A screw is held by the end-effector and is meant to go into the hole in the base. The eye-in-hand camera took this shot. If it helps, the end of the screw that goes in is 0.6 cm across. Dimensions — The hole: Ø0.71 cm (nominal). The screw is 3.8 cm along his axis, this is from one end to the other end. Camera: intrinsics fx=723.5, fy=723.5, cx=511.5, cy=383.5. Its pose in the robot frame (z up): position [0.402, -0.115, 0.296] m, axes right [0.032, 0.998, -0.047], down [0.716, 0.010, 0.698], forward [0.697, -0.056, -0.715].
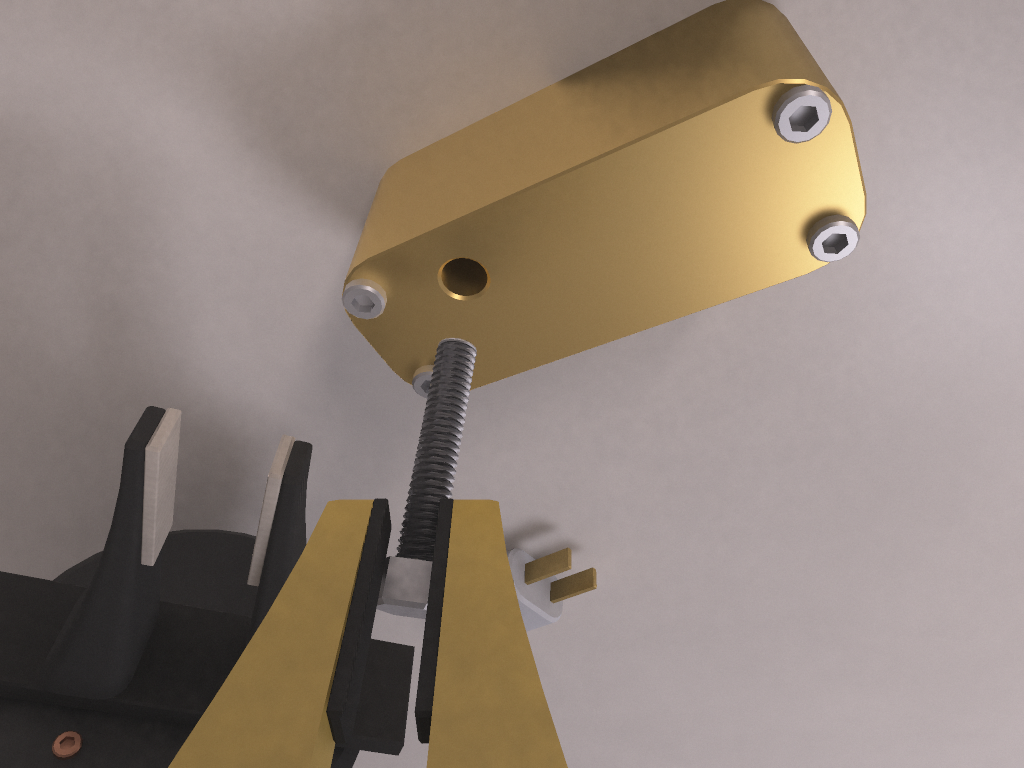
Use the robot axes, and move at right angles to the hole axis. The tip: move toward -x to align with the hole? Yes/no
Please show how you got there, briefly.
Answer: Move to the right ≈ -0.6 mm, along [0.20, 0.98, 0.00]
Move further from the camera ≈ -4.6 mm, along [0.98, -0.20, 0.00]
x: -0.6 × 0.2 + -4.6 × 0.98 = -4.6 mm
Final answer: Yes
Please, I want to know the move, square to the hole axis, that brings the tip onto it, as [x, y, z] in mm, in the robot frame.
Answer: [-4.6, 0.3, 0.0]
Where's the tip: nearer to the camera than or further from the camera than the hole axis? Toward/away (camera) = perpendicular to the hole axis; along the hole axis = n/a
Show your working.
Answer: Tip at [457, 347], hole at [463, 279]
Gap along the axis ≈ 10.4 mm
Pushed straight in, it lands at [464, 303]
Its miss has a component of 23.6 px further from the camera
Scale that way ≈ 5.15 px/mm
Offset = 23.6 / 5.15 = 4.6 mm
Final answer: Further
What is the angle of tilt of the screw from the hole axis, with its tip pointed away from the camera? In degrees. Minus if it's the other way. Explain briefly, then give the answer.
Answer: If it were straight, the screw would be seen about 42° from end-on
It's seen about 61° from end-on
Its back end leans 61 - 42 = 19° further from the camera, so its tip points nearer to the camera
Final answer: -19
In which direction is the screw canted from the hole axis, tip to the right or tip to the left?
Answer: Right
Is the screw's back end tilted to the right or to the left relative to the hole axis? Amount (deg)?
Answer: Left, 2 deg
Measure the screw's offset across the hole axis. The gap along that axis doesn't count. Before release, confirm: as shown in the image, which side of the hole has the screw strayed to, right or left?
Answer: Right
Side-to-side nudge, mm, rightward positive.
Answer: -0.6 mm
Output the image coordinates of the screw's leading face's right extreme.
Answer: [477, 350]
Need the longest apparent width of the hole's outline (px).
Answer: 47 px
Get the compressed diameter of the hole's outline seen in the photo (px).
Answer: 37 px
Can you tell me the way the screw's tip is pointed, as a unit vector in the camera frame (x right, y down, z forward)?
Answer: [0.13, -0.89, 0.44]
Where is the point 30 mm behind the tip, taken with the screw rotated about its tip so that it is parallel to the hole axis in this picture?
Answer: [432, 516]
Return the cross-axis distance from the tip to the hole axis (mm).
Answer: 4.6 mm
